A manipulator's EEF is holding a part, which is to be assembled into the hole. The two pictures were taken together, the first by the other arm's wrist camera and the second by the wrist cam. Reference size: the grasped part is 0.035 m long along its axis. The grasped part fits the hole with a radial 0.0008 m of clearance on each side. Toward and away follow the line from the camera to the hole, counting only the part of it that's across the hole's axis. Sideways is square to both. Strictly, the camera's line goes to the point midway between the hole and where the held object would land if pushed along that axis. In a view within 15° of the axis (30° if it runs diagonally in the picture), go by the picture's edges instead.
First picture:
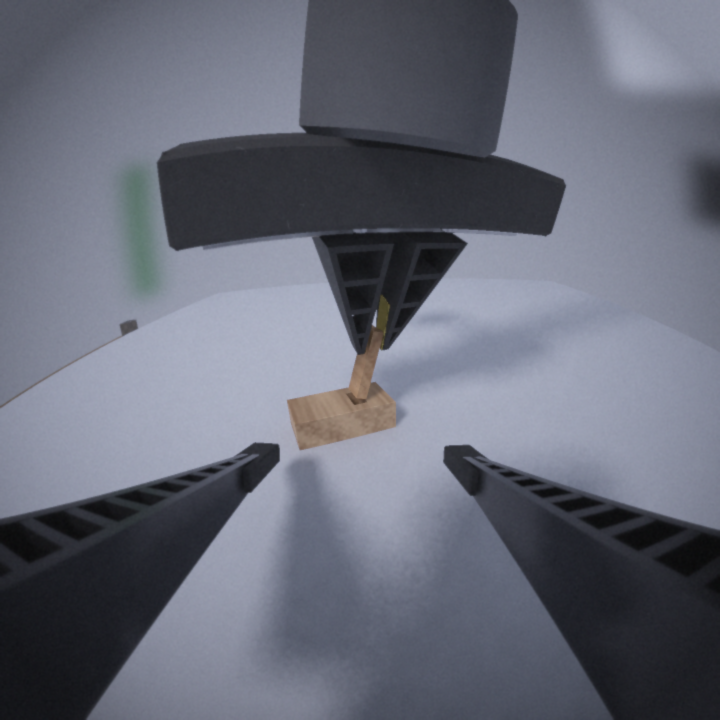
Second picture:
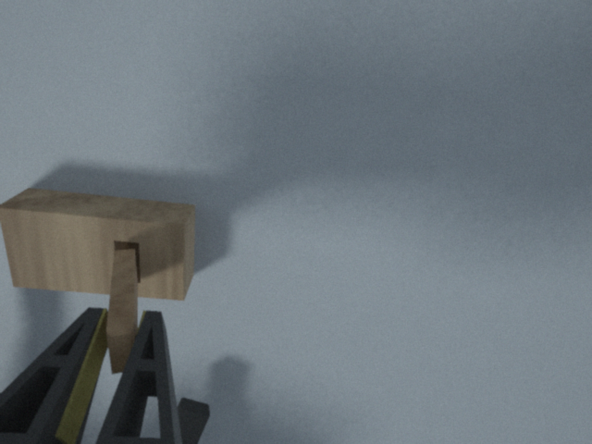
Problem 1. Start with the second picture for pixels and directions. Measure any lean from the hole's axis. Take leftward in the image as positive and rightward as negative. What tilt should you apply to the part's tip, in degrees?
-15°
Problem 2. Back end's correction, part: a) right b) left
b
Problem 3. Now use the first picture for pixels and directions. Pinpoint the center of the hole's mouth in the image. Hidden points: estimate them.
(356, 397)
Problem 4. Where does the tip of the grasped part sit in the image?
(356, 394)
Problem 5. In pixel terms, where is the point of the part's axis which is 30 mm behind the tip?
(371, 337)
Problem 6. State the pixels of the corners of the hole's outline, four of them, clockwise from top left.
(345, 393), (358, 391), (367, 402), (354, 405)
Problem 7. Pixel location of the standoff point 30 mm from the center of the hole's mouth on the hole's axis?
(352, 340)
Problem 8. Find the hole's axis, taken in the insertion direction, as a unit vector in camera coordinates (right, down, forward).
[0.06, 0.93, 0.38]
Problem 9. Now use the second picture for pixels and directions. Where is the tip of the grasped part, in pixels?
(126, 266)
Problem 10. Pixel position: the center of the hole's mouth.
(127, 262)
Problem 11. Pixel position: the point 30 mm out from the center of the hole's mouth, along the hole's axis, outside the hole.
(79, 332)
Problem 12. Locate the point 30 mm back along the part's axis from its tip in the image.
(123, 338)
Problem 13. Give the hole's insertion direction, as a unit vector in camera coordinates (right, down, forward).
[-0.03, -0.42, 0.91]
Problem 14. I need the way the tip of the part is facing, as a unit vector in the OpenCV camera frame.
[-0.33, -0.43, 0.84]
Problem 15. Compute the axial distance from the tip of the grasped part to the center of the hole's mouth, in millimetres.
2 mm
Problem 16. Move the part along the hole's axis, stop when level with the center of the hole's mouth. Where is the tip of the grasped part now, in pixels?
(128, 263)
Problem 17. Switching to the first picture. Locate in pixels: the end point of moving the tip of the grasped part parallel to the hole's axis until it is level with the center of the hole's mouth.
(356, 398)
